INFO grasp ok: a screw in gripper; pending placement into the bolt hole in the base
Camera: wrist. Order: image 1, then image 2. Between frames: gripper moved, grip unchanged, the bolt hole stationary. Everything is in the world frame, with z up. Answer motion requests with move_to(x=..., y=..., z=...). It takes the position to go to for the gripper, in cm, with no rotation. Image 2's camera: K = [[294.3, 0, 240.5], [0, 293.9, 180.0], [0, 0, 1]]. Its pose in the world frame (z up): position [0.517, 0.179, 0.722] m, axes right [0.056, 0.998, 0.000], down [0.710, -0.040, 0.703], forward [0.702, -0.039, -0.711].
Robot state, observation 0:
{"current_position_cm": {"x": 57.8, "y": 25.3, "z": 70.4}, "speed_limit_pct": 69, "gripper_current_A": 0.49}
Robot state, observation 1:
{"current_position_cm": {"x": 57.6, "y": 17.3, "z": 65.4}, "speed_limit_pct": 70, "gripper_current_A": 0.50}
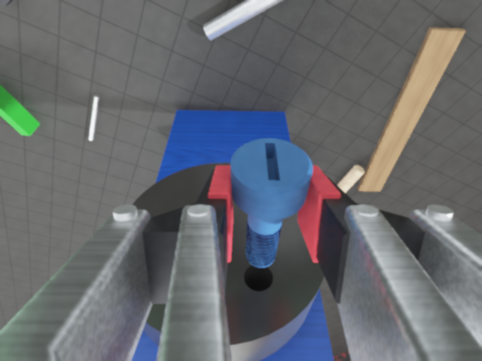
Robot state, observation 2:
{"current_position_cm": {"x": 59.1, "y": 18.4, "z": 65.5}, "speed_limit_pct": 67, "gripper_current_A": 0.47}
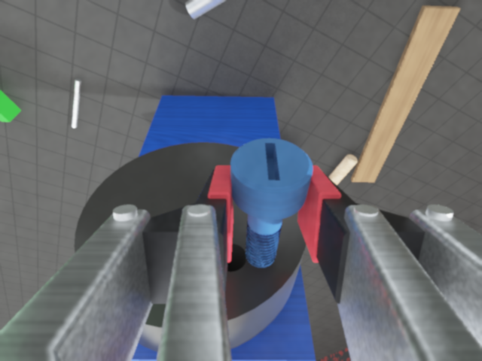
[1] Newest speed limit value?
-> 67%

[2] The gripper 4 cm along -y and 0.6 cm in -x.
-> move_to(x=58.5, y=14.4, z=65.5)

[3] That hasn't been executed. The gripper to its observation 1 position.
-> move_to(x=57.6, y=17.3, z=65.4)
